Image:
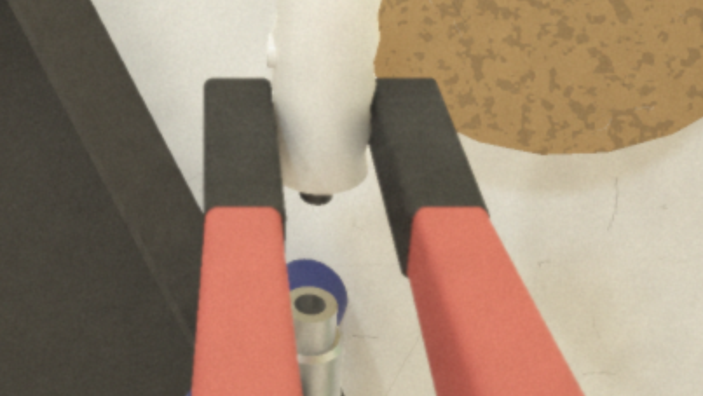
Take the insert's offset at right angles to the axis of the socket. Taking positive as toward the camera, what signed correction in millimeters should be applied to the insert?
-5.4 mm
